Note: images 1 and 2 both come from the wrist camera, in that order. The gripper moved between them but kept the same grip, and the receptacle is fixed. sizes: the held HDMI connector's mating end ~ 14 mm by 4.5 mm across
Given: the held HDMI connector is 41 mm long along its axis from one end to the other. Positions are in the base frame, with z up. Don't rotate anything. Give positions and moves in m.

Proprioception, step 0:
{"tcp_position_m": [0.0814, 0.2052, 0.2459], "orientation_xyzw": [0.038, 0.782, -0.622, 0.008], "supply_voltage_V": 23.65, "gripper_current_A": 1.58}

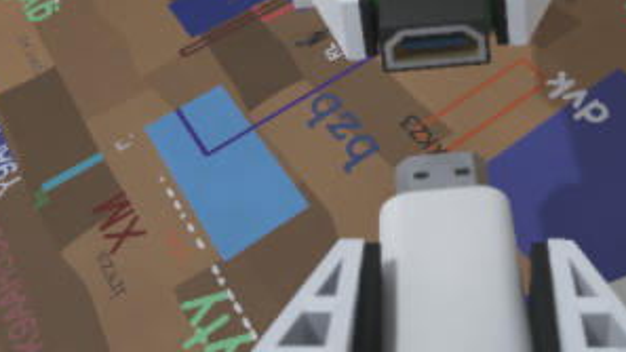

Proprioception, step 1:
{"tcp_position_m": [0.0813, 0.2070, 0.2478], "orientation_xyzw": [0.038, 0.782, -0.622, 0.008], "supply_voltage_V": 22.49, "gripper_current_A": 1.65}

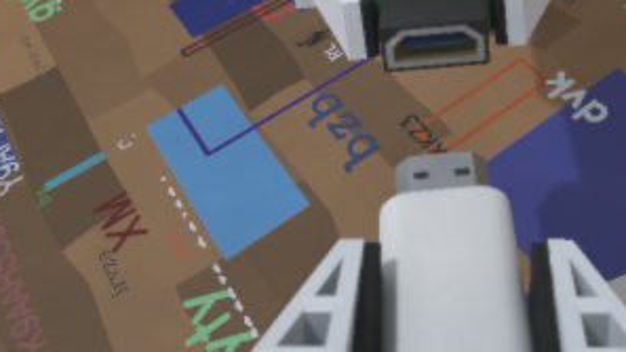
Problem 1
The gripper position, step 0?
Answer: [0.0814, 0.2052, 0.2459]

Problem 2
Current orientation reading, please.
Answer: [0.038, 0.782, -0.622, 0.008]
